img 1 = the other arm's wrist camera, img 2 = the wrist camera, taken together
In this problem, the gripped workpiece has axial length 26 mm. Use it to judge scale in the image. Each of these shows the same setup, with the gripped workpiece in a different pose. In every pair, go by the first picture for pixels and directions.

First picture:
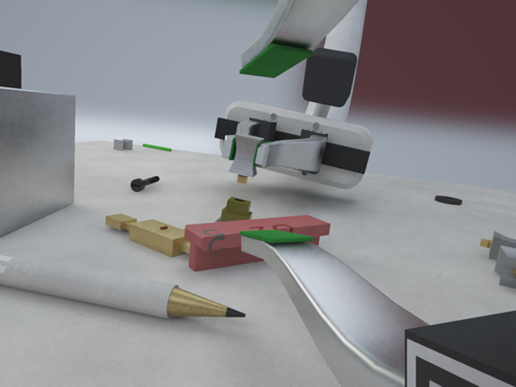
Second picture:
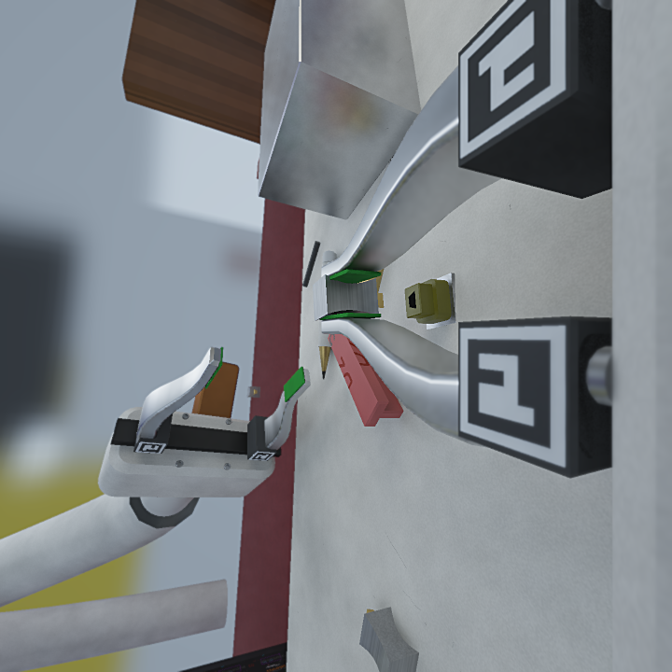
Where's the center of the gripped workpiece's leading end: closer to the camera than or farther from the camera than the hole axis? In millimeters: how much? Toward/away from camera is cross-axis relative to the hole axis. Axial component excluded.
4.8 mm closer

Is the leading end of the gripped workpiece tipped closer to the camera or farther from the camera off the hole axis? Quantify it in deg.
1° farther

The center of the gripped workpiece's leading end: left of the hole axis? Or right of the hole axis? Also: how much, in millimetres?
1.2 mm left
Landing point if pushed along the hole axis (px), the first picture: [237, 201]

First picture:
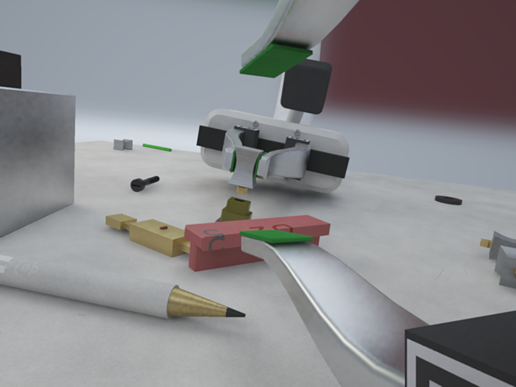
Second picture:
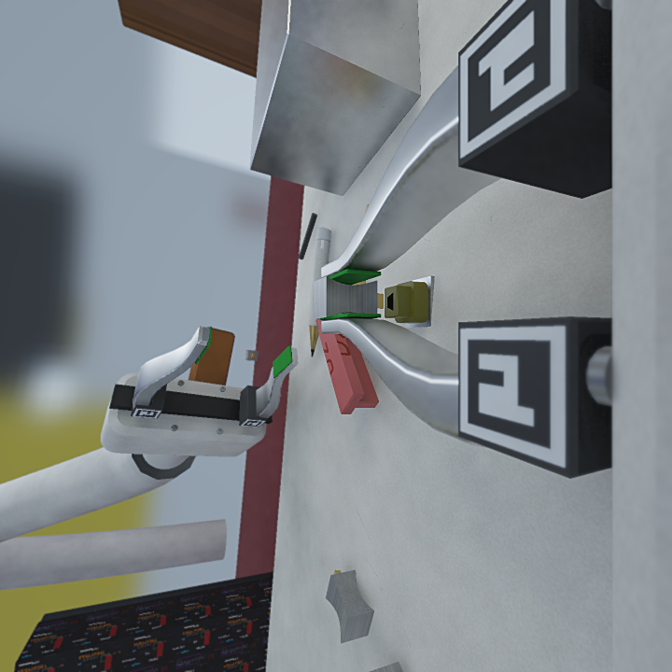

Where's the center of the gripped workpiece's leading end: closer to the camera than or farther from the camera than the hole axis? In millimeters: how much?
0.0 mm

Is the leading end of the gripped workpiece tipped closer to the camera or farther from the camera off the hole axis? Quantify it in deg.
0°

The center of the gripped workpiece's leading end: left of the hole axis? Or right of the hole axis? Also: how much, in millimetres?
0.0 mm
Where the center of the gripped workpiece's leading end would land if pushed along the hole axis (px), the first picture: [239, 200]

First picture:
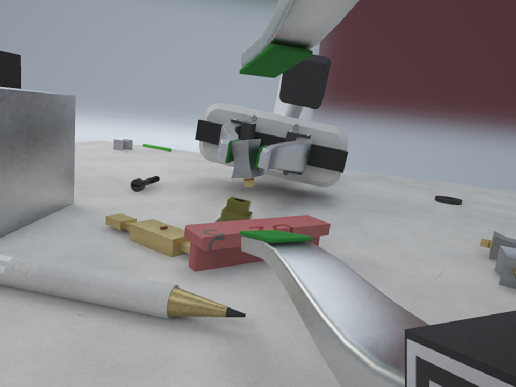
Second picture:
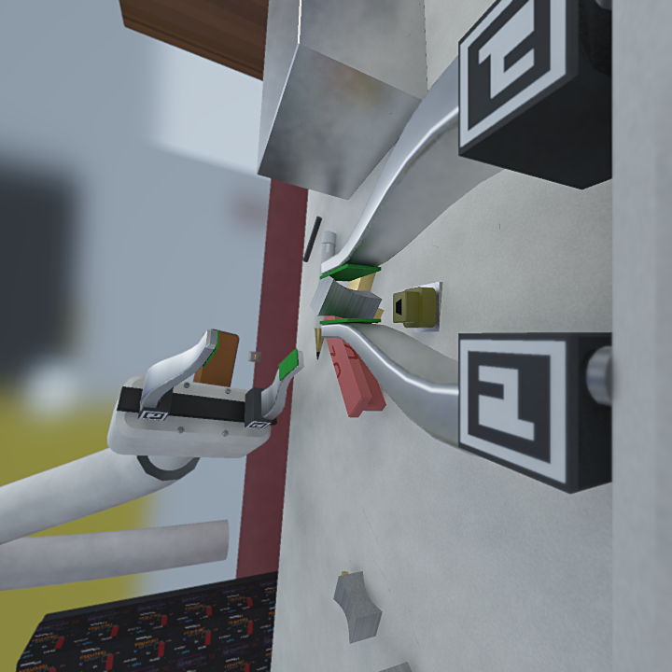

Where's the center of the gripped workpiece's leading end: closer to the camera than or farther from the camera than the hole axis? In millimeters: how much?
0.6 mm closer

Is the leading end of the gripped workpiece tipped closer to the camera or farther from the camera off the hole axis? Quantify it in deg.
4° closer

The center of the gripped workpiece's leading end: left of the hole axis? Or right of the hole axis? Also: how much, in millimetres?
3.7 mm right
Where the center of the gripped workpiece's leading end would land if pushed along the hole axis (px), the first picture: [245, 201]

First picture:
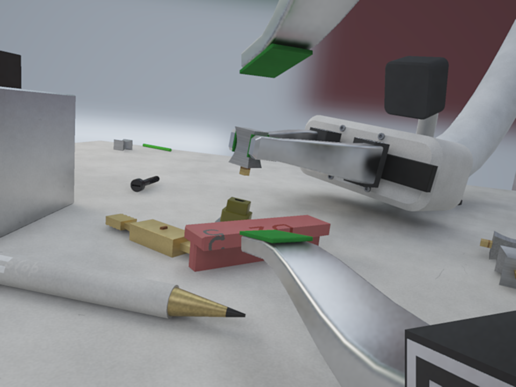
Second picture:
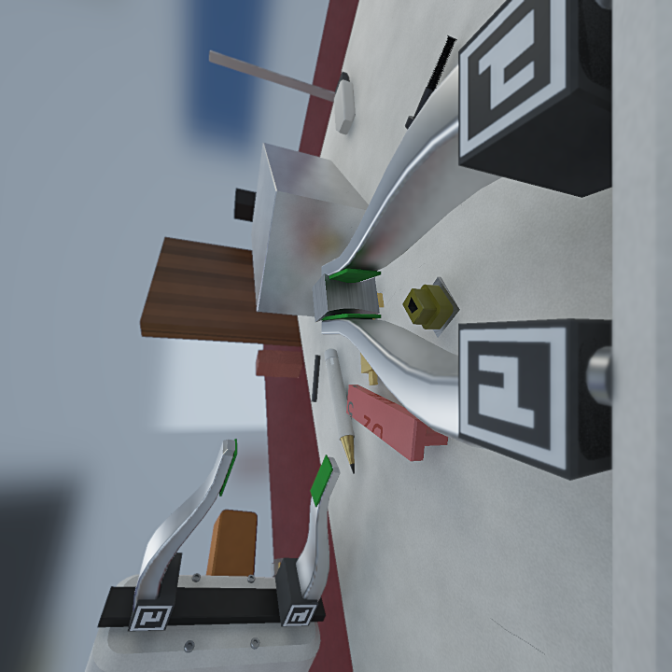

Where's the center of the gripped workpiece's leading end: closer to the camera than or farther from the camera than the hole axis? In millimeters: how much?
1.0 mm farther

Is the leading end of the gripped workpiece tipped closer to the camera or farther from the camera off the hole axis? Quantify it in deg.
0°

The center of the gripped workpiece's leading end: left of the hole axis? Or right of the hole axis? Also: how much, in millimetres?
0.8 mm left
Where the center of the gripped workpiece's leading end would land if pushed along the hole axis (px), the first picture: [238, 199]
